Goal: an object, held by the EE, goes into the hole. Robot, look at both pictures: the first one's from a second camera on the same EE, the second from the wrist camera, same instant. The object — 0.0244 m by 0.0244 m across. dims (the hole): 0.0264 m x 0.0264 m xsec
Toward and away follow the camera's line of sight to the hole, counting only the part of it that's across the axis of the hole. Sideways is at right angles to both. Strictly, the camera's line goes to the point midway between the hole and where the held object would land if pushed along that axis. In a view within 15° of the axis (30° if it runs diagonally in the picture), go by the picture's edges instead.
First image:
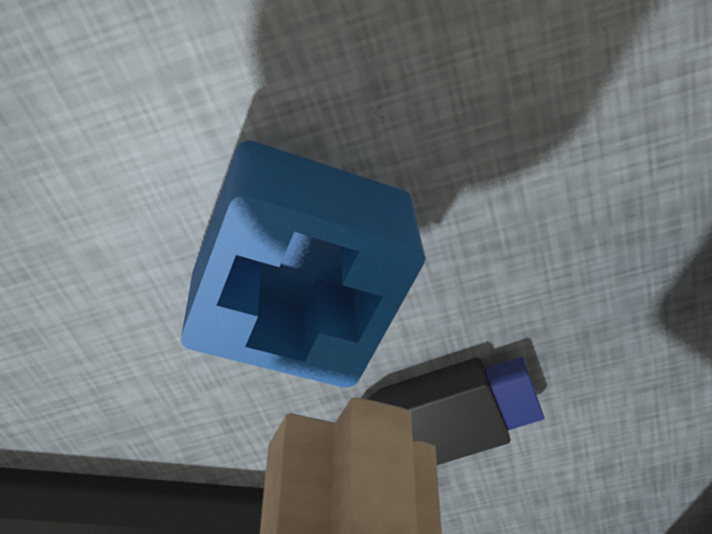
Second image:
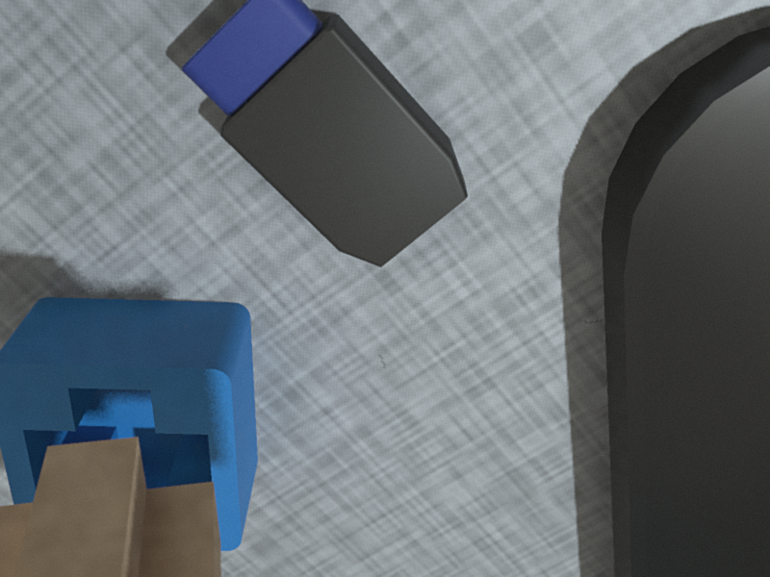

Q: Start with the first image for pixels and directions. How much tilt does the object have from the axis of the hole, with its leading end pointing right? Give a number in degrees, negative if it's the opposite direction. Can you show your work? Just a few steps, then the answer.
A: Leading end at (351, 439)
10 mm back along its center line: (351, 498)
If it were straight, that would be at (355, 491)
The difference has a component of 4.7 px left
At about 6.76 px/mm, that's 4.7 / 6.76 = 0.7 mm
Its rear end leans asin(0.7 / 10) = 4° that way, so its leading end points right
So: +4
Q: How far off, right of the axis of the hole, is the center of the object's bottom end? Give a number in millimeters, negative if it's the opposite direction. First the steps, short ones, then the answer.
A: Leading end at (351, 439), hole at (299, 301)
Gap along the axis ≈ 22.7 mm
Pushed straight in, it lands at (344, 343)
Its miss has a component of 42.6 px right
Scale that way ≈ 5.67 px/mm
Offset = 42.6 / 5.67 = 7.5 mm
So: +7.5
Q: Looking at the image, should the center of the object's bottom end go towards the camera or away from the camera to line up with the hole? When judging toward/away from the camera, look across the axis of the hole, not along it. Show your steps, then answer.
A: The first image: leading end at (351, 439), hole at (299, 301)
The second image: leading end at (110, 518), hole at (120, 463)
Let g be the gap along the axis, d the offset away from the first image's camera, and s the offset to the right in the first image
s ≈ 7.5 mm
In the first image it looks 21.9 mm out along the axis: 0.63 g + 0.78 d - 0.03 s = 21.9
In the second image it looks 6.2 mm out along the axis: 0.68 g - 0.53 d - 0.5 s = 6.2
Solving: g = 22.5 mm, d = 10.2 mm
So: Towards
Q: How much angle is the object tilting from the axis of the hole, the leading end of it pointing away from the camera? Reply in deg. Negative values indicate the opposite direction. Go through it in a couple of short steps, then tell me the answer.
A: Leading end at (351, 439)
10 mm back along its center line: (351, 498)
If it were straight, that would be at (355, 491)
The difference has a component of 7.2 px away from the camera
At about 4.28 px/mm, that's 7.2 / 4.28 = 1.7 mm
Its rear end leans asin(1.7 / 10) = 10° that way, so its leading end points towards the camera
So: -10
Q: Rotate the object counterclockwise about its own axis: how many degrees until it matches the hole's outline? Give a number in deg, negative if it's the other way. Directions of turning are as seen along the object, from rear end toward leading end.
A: -1
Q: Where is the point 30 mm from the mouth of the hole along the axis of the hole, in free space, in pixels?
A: (301, 433)
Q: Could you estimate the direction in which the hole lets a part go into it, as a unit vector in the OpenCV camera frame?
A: [-0.06, -0.59, 0.80]
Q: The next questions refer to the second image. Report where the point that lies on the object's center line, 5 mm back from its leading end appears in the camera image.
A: (106, 550)
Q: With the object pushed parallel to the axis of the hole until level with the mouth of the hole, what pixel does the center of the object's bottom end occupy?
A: (157, 403)
